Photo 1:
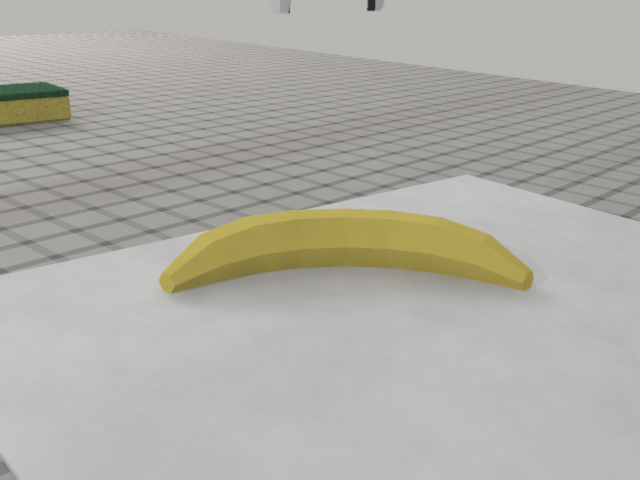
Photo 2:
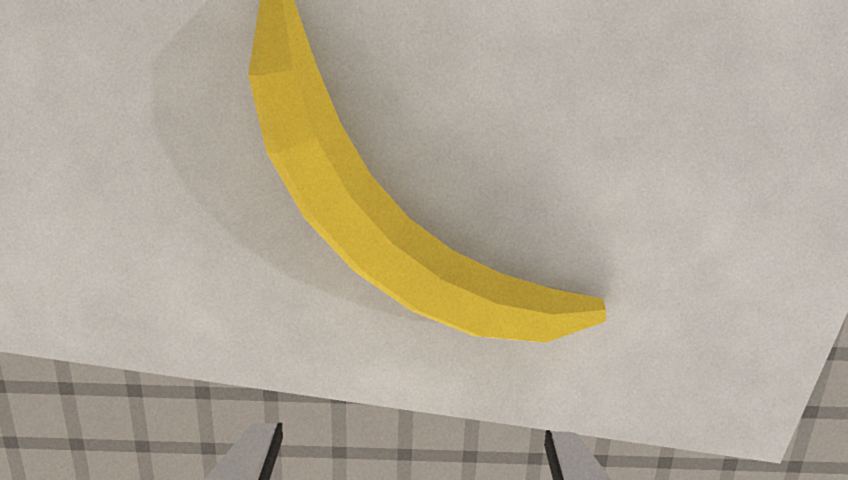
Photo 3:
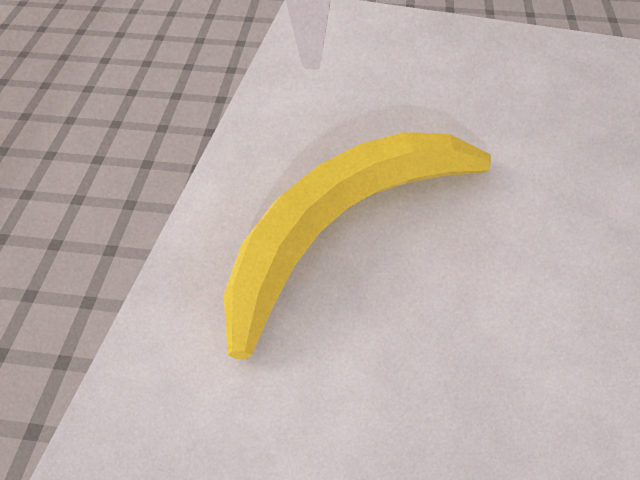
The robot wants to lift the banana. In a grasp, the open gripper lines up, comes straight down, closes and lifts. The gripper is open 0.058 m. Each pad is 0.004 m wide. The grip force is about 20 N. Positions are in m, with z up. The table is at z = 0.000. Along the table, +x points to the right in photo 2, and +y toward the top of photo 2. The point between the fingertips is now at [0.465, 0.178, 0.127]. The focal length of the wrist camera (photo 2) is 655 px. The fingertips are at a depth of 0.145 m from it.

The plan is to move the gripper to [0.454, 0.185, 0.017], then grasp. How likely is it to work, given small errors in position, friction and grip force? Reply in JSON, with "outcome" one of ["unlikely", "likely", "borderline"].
{"outcome": "unlikely"}

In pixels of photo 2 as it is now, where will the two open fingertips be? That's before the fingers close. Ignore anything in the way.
[312, 229] and [467, 234]

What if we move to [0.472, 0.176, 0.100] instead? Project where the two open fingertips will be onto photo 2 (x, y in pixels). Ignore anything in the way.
[330, 369] and [552, 376]

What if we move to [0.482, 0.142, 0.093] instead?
[375, 460] and [575, 466]

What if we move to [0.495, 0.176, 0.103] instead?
[418, 379] and [644, 385]

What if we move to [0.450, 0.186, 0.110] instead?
[233, 357] and [473, 364]
